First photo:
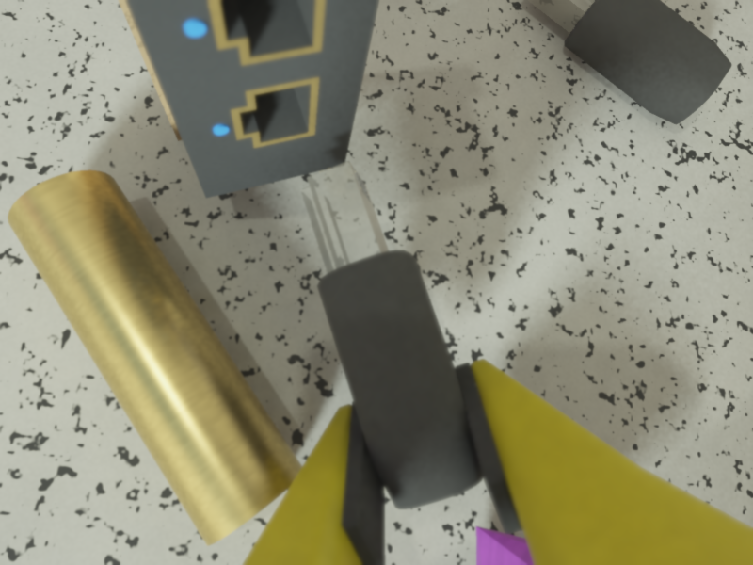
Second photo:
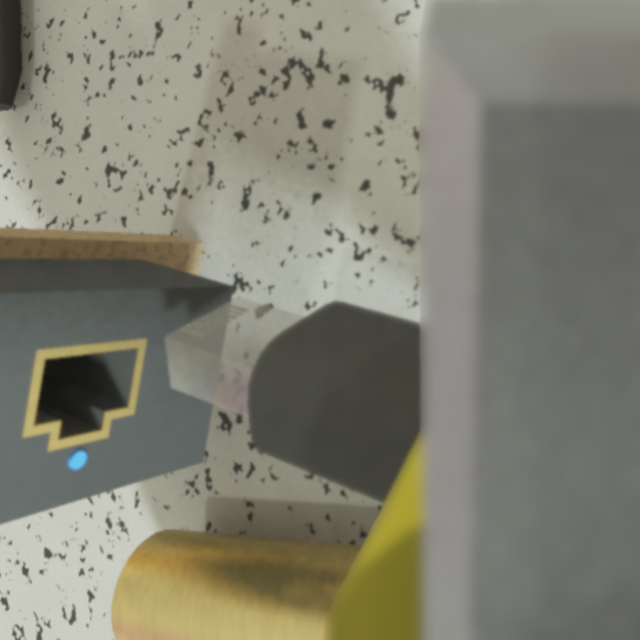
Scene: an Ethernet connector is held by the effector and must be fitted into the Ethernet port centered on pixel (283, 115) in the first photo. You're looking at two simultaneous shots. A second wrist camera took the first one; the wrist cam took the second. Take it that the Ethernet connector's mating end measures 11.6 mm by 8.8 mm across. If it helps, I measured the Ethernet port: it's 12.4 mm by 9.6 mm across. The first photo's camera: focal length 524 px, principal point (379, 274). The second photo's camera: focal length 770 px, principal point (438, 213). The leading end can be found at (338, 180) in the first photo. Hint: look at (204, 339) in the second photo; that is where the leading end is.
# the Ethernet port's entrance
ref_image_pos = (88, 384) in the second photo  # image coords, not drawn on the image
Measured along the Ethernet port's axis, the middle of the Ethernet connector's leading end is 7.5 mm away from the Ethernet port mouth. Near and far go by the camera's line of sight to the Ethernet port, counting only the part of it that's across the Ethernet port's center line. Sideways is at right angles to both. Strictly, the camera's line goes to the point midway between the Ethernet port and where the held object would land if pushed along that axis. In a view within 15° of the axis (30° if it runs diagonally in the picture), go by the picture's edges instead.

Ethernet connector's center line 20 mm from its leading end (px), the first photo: (378, 302)
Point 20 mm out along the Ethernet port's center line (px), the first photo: (326, 248)
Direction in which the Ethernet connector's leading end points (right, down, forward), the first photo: [-0.32, -0.93, 0.19]
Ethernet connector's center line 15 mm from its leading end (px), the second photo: (303, 373)
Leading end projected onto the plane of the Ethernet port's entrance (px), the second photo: (160, 325)
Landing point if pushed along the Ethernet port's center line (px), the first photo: (323, 138)

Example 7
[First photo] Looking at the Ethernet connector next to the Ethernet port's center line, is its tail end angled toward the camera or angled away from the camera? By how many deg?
0°

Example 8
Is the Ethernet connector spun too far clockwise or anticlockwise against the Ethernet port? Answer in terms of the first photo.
anticlockwise

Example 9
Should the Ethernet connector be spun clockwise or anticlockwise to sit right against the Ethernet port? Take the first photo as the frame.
clockwise

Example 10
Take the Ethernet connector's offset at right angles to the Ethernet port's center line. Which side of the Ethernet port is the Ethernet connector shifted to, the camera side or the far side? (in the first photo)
The far side, 10.1 mm.

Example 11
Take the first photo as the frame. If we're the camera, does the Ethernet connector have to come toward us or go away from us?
toward us
